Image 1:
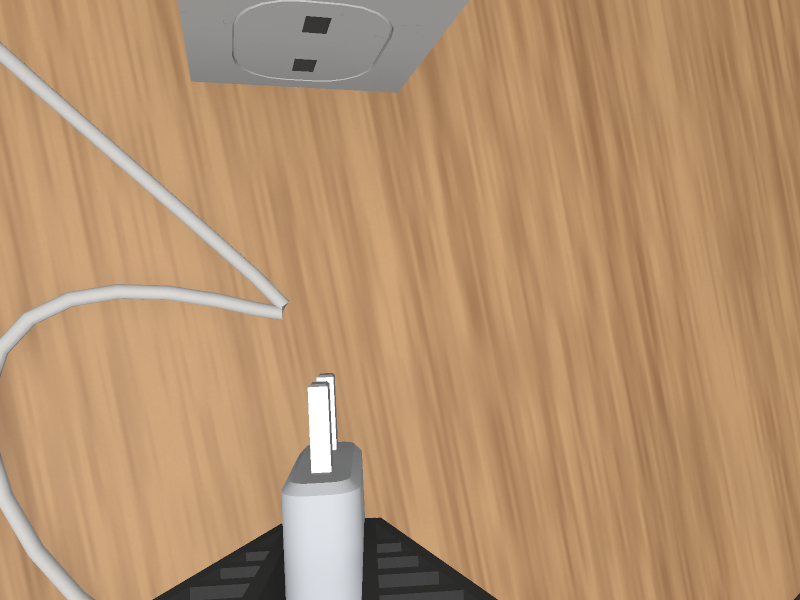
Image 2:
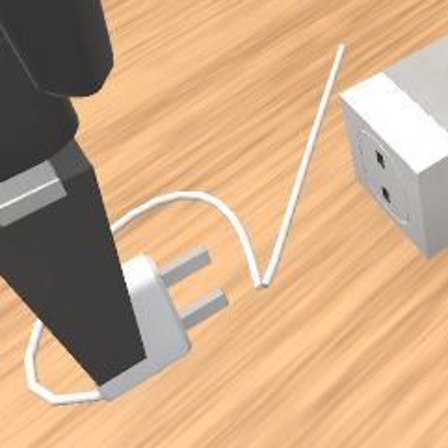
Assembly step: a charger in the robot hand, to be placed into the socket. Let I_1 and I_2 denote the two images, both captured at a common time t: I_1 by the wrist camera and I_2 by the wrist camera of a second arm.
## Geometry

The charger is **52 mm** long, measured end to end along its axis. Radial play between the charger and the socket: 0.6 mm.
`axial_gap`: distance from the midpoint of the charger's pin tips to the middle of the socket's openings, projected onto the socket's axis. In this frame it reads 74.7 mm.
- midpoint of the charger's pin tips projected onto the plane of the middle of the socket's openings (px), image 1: (311, 44)
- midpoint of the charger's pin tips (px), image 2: (216, 275)
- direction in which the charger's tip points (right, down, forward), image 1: [-0.05, -1.00, 0.04]
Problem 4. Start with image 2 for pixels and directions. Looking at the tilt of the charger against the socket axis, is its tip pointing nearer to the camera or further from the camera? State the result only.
further
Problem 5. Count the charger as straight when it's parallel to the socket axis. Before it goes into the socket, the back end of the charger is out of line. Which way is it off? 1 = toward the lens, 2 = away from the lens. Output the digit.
1
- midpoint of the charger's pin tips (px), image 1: (322, 378)
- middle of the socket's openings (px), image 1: (309, 46)
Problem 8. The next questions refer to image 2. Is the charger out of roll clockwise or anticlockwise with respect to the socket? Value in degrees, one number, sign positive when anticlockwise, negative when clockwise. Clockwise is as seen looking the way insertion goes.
+12
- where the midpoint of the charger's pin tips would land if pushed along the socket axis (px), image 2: (383, 175)
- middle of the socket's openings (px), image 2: (383, 177)
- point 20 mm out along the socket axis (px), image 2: (341, 202)
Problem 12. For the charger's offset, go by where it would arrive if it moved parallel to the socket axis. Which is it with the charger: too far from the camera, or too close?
Too close to the camera, 1.1 mm.
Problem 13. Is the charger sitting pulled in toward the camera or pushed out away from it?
Pulled in toward the camera, 1.1 mm.
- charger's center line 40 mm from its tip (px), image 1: (330, 560)
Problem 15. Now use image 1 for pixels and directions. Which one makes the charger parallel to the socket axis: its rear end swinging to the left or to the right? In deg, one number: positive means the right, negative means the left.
-1
